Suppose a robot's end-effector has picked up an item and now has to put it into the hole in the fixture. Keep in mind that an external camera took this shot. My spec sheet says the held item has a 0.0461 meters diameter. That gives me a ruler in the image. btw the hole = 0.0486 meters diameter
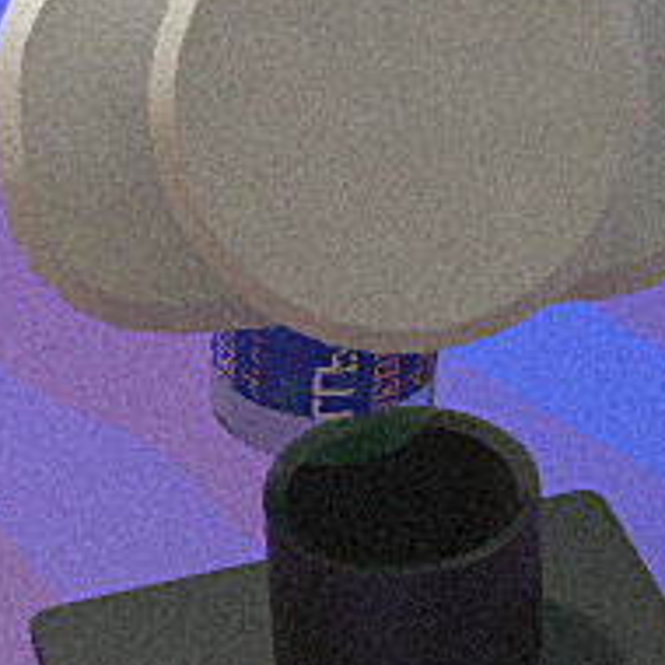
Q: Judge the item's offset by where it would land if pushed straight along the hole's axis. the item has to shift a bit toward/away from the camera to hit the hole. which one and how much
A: toward, 3 mm

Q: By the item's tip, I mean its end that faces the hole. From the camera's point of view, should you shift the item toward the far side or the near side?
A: The near side

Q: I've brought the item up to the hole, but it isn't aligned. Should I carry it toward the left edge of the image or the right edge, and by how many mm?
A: The right edge, 16 mm

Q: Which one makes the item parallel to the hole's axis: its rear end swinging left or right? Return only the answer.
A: left

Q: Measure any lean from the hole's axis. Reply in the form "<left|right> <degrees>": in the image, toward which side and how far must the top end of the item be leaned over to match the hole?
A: left 5

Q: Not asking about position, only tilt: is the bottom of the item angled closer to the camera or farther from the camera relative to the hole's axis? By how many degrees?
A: farther, 2°

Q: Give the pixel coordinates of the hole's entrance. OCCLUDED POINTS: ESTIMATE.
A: (401, 485)

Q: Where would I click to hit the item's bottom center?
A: (321, 400)

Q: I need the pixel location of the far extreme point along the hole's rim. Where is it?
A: (396, 416)

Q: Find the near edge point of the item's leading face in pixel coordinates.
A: (323, 465)

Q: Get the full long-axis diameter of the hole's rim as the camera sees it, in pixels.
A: 233 px

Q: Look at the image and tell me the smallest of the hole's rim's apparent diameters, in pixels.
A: 141 px

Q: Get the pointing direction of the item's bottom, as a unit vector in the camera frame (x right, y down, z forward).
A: [-0.07, 0.85, 0.52]

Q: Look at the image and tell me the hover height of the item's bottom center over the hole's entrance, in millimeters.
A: 21 mm

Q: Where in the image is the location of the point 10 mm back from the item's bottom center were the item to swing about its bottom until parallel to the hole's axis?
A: (319, 360)

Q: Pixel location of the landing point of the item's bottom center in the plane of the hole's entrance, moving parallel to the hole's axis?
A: (326, 482)

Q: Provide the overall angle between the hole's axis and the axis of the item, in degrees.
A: 5°
